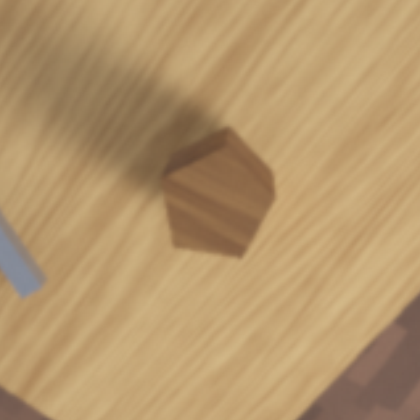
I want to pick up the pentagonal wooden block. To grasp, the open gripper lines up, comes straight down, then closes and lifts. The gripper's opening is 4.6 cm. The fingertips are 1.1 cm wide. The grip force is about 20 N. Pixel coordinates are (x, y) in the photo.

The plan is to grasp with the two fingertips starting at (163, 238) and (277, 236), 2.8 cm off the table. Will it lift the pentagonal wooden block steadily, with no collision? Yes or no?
Yes
